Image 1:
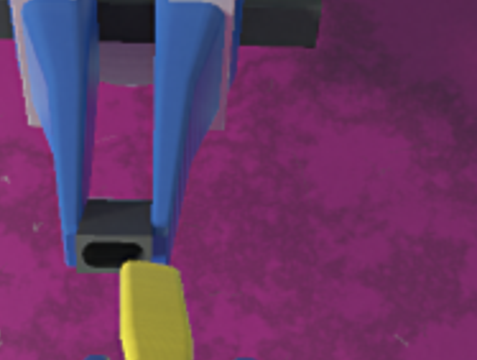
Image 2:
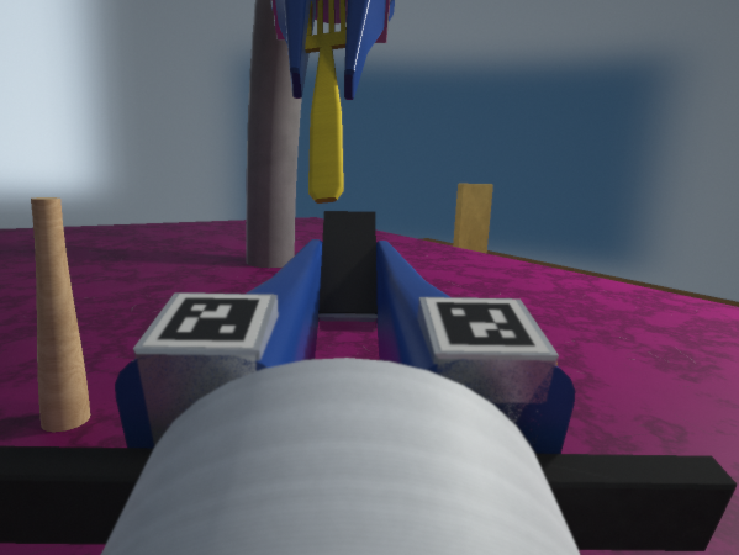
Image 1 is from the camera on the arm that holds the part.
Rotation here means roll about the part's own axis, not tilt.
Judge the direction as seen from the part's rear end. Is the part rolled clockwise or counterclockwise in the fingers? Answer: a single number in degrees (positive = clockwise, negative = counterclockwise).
8
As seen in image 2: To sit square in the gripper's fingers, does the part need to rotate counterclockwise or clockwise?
clockwise
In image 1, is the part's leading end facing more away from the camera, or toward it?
away
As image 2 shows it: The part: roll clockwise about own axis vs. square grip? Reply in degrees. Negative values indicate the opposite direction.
-8
